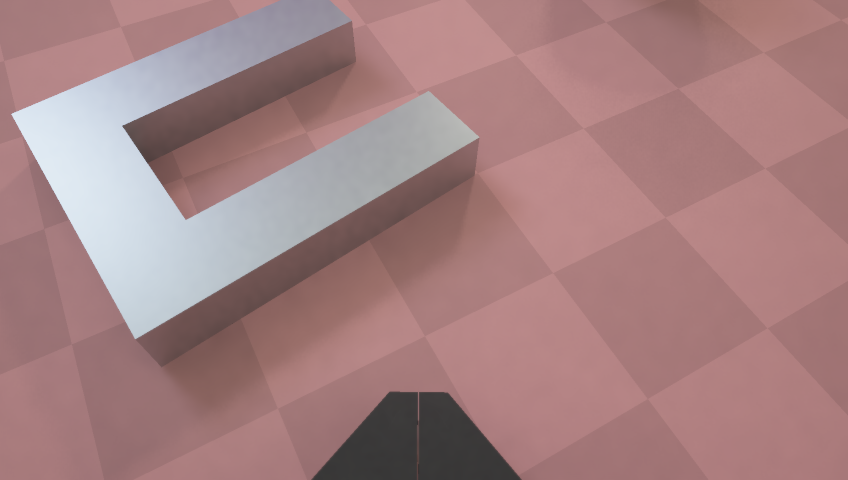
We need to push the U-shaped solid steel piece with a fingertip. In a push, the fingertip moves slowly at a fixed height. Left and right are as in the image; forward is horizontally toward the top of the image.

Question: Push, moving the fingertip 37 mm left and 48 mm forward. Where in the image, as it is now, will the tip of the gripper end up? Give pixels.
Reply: [275, 217]

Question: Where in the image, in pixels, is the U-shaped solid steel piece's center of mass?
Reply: [230, 155]

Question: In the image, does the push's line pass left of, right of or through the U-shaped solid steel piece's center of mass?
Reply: Through it

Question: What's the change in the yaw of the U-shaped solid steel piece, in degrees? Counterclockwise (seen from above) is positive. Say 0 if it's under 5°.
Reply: 0
